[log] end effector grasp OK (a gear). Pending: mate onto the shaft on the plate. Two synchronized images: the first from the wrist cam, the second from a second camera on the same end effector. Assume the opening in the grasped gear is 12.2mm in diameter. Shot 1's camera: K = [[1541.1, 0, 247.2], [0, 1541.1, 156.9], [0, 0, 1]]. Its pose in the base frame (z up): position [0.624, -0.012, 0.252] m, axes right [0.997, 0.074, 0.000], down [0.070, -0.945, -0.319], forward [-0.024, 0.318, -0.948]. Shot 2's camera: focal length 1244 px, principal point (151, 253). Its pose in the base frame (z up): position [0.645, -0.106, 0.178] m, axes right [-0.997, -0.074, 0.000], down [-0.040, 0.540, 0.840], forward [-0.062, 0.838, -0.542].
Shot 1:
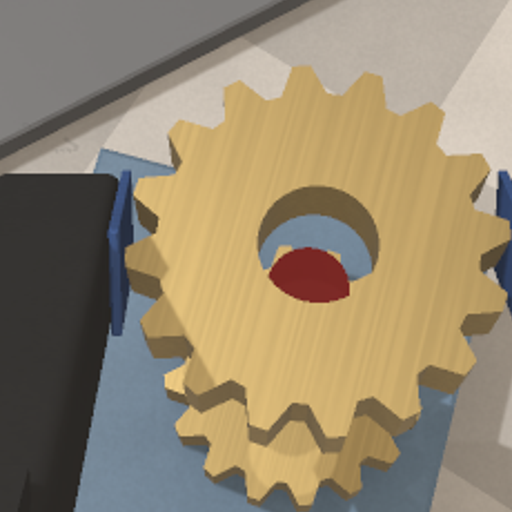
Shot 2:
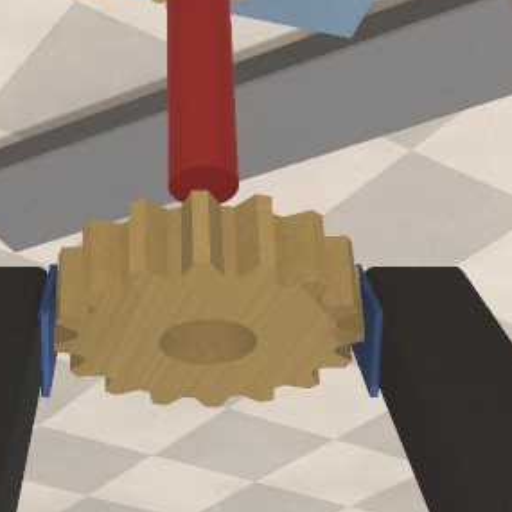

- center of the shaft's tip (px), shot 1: (308, 287)
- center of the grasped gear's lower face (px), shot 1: (314, 269)
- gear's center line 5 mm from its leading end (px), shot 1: (316, 256)
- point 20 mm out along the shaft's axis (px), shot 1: (315, 241)
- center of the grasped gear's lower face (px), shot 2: (206, 275)
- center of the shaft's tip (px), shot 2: (203, 186)
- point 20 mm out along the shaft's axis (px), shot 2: (207, 313)
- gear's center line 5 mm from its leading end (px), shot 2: (207, 309)
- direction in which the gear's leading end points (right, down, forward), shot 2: [0.00, -0.85, 0.52]
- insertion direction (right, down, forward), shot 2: [0.00, -0.84, 0.54]
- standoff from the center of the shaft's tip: 15.4 mm
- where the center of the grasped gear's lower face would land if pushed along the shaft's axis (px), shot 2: (203, 178)
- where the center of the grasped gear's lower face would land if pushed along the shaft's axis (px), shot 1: (308, 303)
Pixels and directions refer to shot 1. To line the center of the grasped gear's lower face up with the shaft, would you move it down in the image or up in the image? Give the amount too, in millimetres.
up, 1.8 mm
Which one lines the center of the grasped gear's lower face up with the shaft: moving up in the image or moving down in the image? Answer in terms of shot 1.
up
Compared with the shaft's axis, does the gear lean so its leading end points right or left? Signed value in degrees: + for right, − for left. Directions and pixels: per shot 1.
0
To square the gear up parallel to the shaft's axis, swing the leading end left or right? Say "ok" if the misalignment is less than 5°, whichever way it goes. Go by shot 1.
ok
